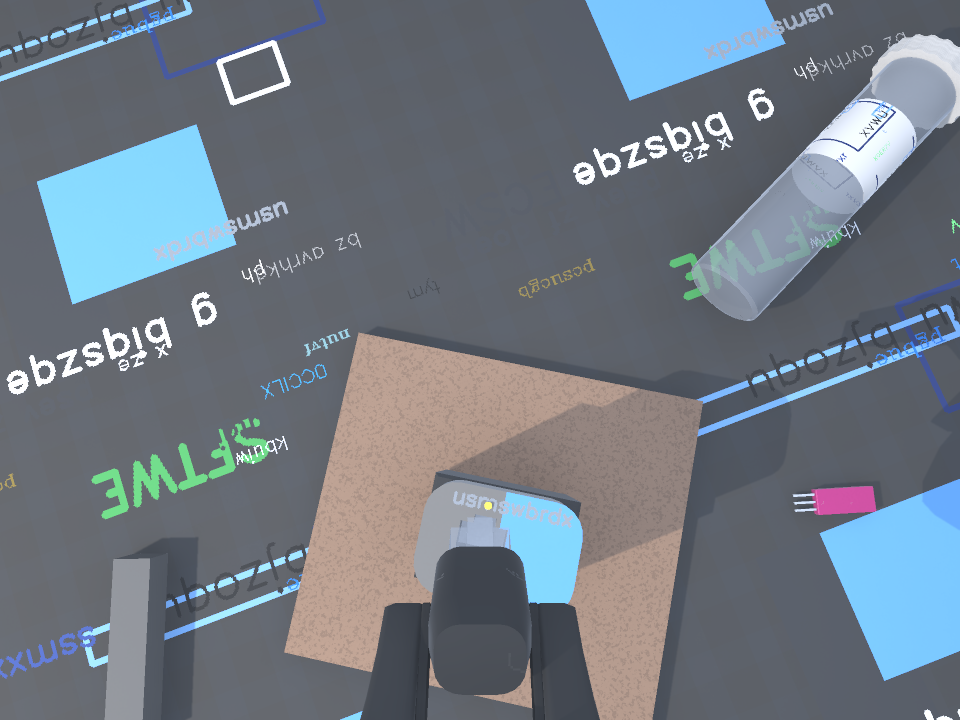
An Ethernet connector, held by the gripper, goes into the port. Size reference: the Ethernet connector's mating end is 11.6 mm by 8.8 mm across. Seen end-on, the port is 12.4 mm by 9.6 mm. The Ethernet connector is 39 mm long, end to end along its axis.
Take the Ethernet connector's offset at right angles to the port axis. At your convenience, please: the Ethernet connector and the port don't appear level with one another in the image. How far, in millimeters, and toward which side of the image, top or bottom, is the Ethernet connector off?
Toward the top, 3.9 mm
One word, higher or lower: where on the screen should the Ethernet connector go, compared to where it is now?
lower
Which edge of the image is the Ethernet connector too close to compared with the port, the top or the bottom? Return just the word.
top
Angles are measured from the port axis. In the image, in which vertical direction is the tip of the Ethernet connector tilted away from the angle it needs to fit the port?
Up
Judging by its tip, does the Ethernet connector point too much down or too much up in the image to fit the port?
up
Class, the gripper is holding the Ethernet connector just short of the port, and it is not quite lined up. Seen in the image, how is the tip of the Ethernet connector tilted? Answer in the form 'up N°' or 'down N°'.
up 18°
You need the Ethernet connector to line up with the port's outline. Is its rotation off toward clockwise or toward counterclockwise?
It's off toward counterclockwise.
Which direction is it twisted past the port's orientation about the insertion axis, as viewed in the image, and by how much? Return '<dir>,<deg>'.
counterclockwise,11
